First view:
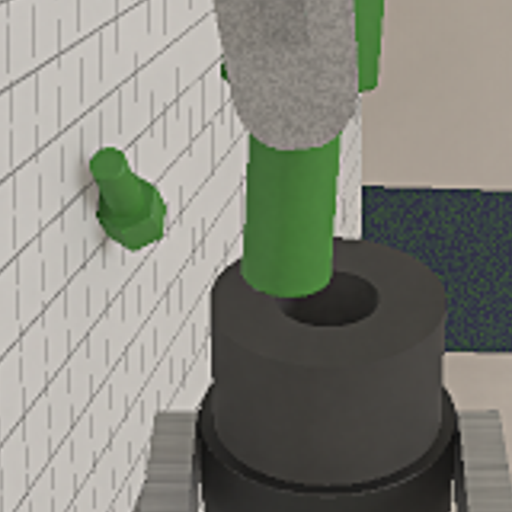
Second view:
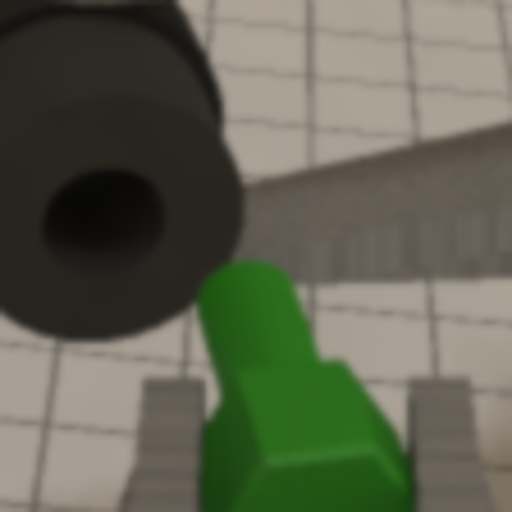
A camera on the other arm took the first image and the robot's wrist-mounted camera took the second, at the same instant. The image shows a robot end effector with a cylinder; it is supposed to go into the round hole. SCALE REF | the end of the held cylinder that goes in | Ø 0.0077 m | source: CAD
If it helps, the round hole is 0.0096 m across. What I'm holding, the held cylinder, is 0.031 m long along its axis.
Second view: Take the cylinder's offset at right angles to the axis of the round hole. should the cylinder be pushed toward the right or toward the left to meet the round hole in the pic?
toward the left

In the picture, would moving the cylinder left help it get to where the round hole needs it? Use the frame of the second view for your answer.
Yes

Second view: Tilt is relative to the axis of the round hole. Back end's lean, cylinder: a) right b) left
b

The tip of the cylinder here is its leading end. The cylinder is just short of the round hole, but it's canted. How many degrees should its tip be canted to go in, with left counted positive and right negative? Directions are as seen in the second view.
+3°

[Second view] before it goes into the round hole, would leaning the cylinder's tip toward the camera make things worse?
no

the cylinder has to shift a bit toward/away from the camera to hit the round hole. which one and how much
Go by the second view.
toward, 6.0 mm

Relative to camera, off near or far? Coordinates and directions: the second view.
Far

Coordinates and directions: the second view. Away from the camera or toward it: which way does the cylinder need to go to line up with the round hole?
toward
